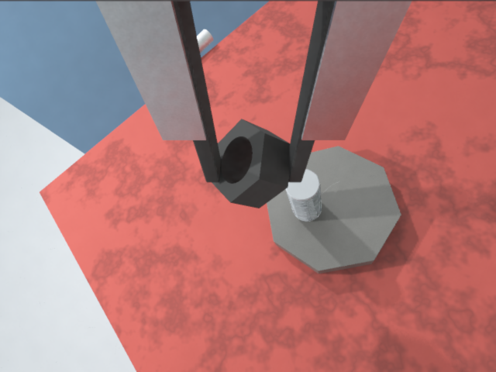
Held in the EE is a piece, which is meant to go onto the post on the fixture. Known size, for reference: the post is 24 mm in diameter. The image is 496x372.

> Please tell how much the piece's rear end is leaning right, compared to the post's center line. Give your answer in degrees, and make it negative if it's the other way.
-34.9
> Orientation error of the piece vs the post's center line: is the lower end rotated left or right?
right
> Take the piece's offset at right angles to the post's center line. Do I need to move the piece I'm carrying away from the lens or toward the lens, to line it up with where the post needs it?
I need to move it away from the lens.
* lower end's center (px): (264, 168)
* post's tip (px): (302, 183)
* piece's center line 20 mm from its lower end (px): (236, 159)
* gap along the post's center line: 40.3 mm
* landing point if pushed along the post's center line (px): (275, 194)
